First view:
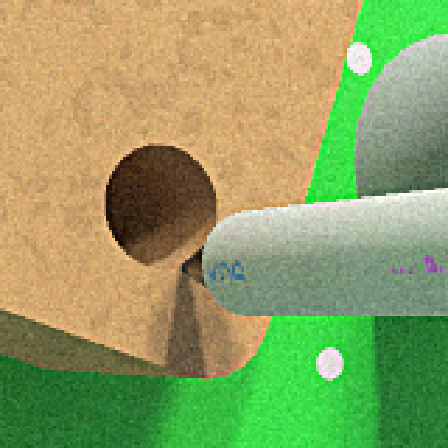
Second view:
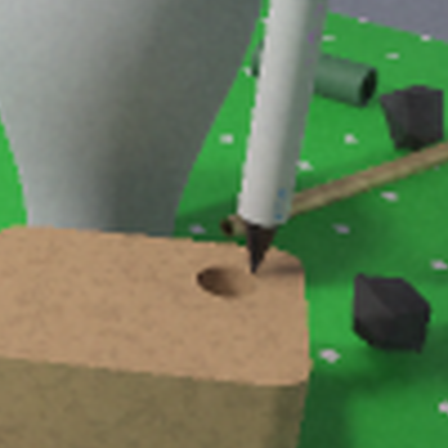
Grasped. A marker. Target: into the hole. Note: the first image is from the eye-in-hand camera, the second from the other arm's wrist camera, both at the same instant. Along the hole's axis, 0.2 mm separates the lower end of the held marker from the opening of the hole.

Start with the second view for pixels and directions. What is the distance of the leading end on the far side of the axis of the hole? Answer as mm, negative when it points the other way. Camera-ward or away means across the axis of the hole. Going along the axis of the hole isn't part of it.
6
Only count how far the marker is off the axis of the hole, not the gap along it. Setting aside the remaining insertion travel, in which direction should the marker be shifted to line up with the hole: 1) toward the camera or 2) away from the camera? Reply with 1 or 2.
1
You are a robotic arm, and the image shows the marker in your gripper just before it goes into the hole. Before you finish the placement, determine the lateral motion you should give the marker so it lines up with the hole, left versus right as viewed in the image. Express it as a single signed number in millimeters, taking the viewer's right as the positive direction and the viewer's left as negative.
-6 mm
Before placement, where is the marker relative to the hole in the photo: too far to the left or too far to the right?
It's too far to the right.
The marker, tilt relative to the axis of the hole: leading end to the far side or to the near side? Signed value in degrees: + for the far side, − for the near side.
4
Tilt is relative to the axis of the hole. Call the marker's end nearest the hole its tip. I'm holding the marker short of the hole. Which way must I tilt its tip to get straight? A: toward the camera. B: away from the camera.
A
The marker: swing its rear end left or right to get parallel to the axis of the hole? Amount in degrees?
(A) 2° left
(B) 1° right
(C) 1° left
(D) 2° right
A
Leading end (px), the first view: (185, 267)
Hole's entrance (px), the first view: (162, 206)
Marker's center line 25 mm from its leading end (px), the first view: (276, 262)
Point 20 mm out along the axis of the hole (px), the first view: (242, 197)
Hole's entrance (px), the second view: (228, 281)
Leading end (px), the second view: (253, 272)
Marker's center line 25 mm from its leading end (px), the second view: (267, 189)
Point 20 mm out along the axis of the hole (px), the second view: (236, 211)
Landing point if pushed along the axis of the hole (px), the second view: (253, 273)
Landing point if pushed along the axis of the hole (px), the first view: (184, 267)
